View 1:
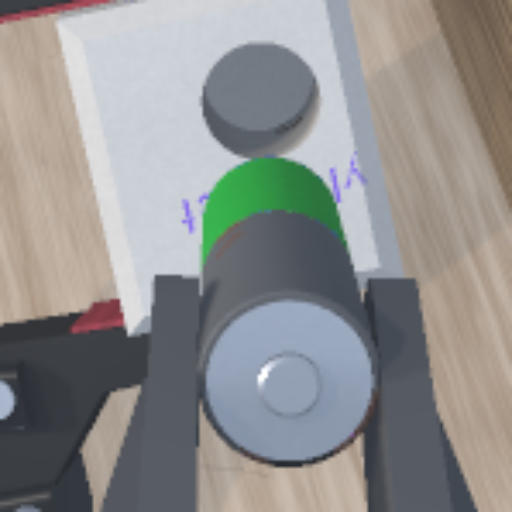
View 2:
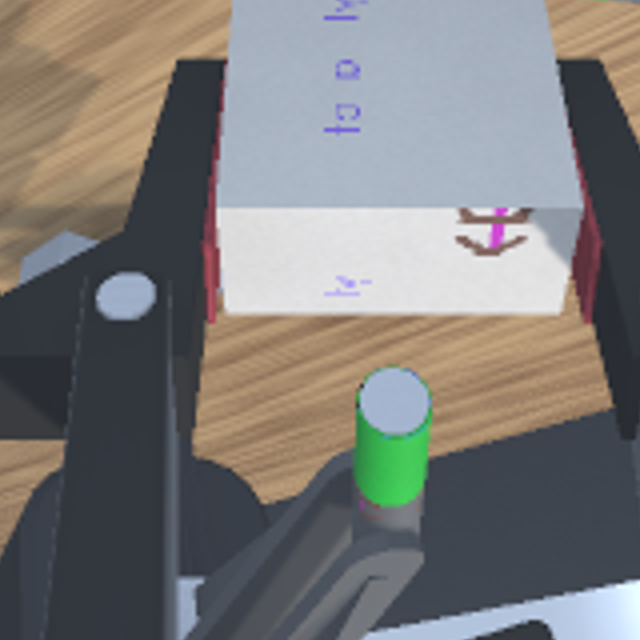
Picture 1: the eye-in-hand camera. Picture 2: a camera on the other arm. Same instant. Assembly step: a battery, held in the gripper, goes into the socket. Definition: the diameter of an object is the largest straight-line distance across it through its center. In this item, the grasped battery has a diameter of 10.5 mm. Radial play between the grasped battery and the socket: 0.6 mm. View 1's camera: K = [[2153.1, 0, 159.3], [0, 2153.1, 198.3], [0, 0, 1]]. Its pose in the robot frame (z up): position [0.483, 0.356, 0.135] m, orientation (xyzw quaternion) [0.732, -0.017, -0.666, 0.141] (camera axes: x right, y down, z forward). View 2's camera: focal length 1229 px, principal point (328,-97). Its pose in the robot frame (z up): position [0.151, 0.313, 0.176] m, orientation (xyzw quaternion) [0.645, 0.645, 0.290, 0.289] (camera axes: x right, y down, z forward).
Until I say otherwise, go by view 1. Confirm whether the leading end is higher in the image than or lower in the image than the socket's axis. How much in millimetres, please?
2.1 mm lower
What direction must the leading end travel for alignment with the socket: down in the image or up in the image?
up
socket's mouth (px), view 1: (261,101)
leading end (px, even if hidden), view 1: (270,223)
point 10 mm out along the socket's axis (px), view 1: (263,117)
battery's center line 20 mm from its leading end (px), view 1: (277,283)
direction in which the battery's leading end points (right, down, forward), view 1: [0.03, -0.19, 0.98]
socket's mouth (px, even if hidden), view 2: (427,177)
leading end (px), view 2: (394,400)
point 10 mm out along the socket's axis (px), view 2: (423,230)
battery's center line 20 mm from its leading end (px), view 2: (389,469)
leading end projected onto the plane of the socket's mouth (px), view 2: (409,182)
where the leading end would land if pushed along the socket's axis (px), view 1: (258,122)
